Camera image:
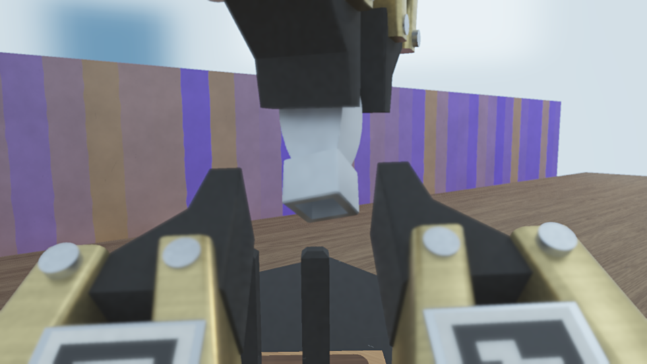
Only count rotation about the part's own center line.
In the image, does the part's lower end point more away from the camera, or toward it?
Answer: Toward
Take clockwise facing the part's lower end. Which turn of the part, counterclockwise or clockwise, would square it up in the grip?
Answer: Counterclockwise
